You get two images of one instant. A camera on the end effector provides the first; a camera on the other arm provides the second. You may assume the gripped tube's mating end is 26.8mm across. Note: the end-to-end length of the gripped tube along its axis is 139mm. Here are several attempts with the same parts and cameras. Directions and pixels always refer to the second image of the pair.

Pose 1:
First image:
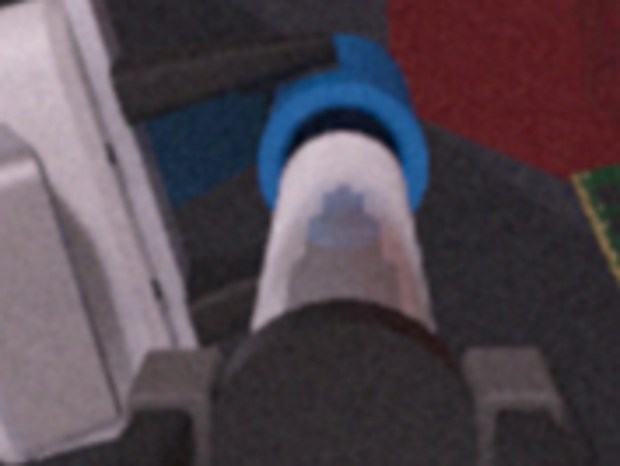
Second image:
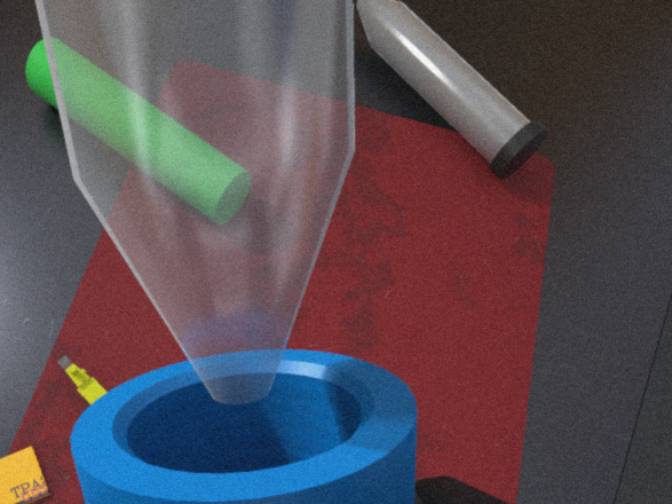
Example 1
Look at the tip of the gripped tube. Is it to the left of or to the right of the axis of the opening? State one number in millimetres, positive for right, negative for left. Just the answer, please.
0.0

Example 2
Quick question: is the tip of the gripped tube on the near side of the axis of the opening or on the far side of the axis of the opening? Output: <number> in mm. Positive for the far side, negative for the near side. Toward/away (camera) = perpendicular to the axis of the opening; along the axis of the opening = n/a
0.0

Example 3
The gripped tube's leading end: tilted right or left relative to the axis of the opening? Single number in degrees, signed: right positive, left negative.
0

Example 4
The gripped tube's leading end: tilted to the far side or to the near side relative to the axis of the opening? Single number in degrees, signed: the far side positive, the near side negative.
0

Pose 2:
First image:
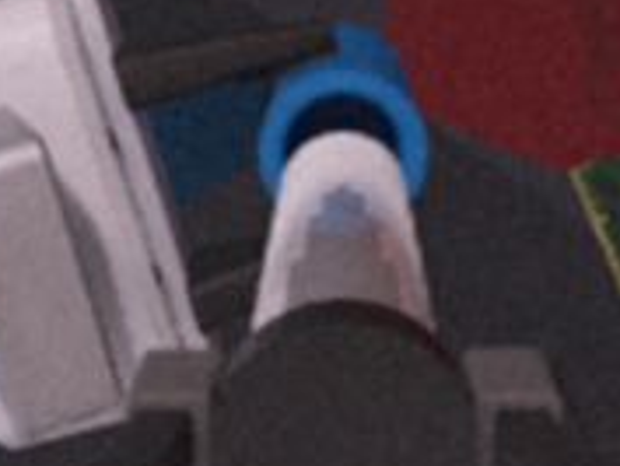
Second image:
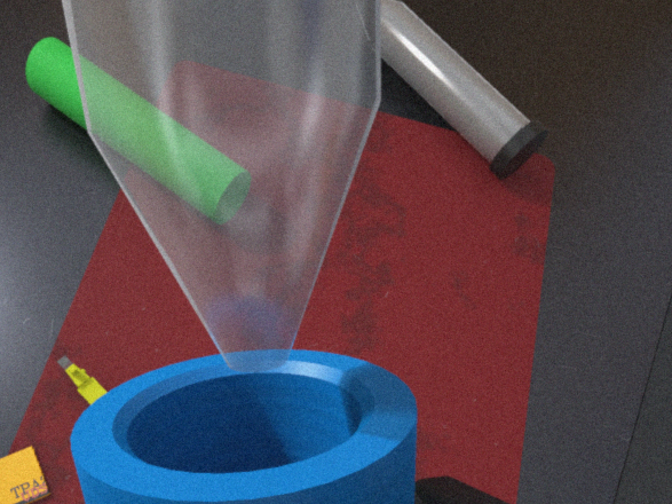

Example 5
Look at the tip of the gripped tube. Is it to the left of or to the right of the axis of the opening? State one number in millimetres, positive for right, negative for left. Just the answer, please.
2.2

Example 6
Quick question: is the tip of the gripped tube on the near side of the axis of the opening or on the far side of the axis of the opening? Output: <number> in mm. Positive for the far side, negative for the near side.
-0.4

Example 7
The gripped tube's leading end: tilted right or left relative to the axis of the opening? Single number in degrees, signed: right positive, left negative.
0

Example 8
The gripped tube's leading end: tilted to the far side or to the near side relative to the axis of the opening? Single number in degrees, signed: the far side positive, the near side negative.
0

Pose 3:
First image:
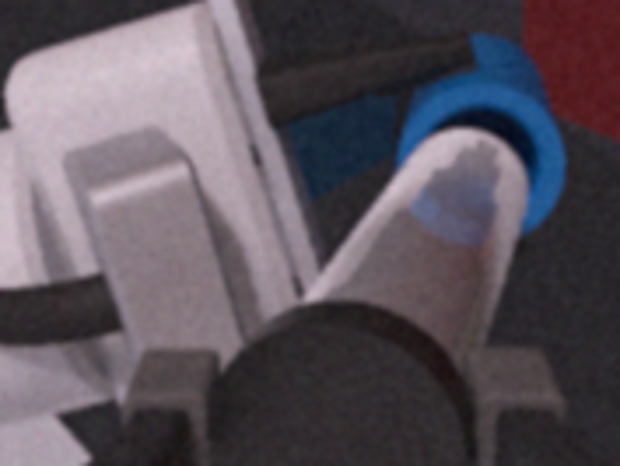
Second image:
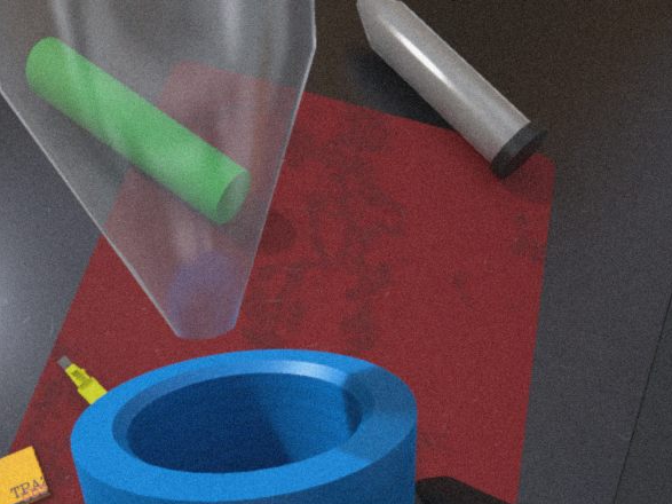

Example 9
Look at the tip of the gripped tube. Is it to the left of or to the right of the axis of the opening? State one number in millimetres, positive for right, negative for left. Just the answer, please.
-3.1

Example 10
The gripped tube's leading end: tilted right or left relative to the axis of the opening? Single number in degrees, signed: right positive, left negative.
2

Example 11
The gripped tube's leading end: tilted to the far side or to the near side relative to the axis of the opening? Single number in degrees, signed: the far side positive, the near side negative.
7

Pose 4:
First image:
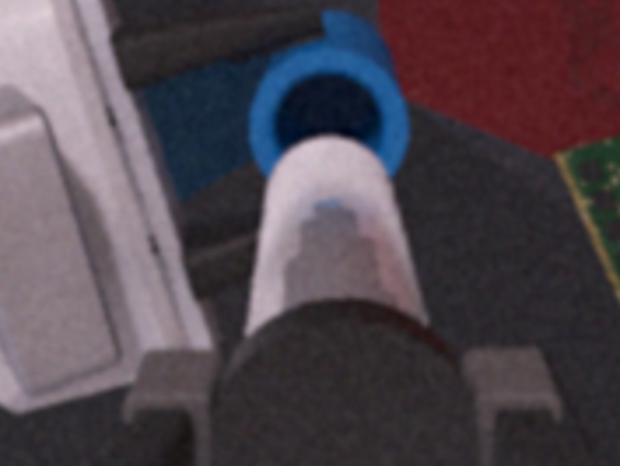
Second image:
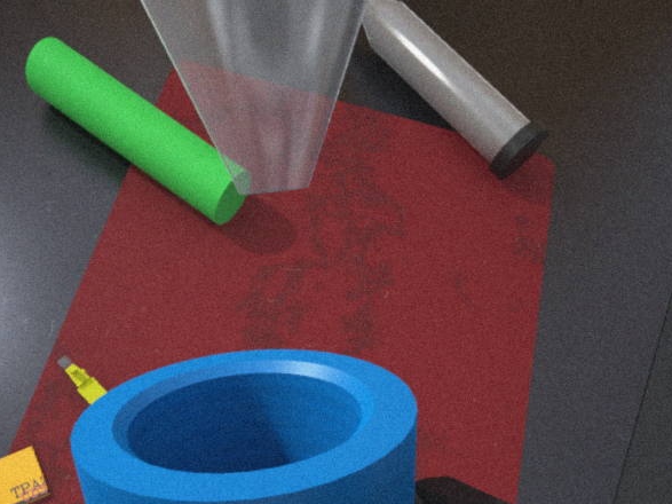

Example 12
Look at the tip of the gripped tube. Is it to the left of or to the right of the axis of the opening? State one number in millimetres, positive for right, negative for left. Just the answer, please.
5.5

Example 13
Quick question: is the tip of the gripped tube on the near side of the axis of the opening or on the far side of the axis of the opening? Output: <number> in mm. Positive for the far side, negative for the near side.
-1.1

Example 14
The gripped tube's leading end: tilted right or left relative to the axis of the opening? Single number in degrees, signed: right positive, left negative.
0

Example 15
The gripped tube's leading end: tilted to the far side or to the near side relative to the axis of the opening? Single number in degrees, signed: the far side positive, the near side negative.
-2

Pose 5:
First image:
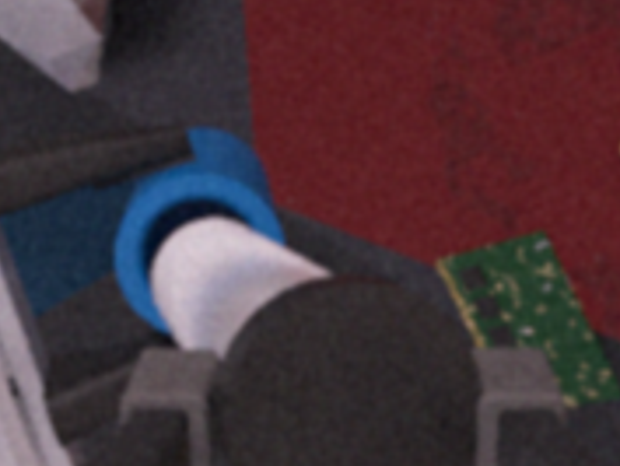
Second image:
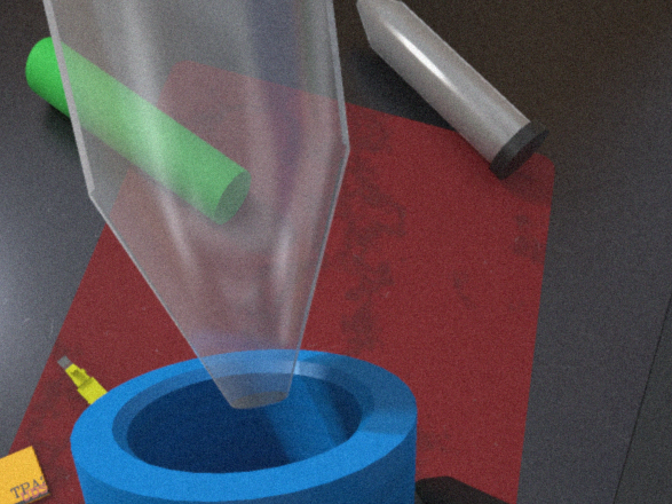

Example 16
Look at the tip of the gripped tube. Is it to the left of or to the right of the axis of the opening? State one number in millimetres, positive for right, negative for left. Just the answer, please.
2.0

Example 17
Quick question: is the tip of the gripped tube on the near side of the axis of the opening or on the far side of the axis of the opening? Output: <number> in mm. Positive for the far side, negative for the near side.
-0.7

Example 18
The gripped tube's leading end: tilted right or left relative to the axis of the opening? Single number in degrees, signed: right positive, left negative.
4

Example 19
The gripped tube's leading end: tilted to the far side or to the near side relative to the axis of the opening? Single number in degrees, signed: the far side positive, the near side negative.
-10

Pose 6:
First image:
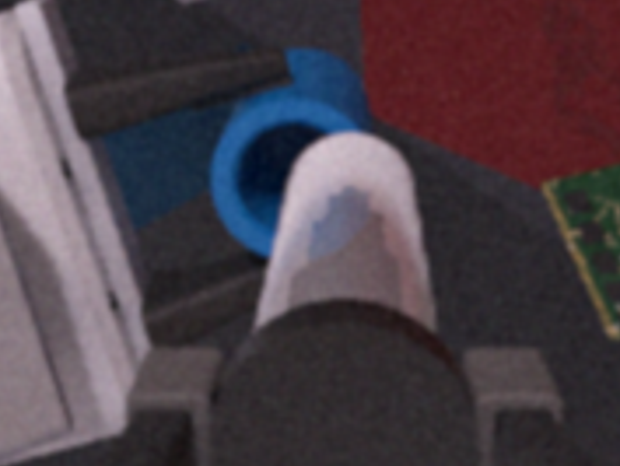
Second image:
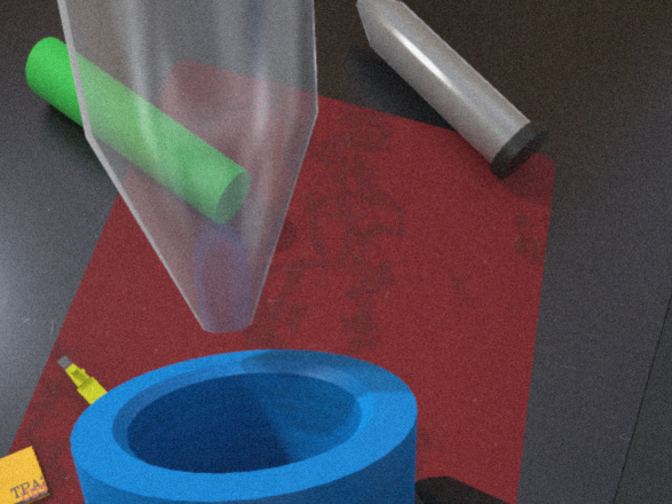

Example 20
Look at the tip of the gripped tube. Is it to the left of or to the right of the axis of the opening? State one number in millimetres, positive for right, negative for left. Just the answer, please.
-0.7

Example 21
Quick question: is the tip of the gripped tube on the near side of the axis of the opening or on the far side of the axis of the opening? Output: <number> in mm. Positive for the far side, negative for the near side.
14.2

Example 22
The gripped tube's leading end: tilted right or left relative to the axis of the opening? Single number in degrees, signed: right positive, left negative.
0

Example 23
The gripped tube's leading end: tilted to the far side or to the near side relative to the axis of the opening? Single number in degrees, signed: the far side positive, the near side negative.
1
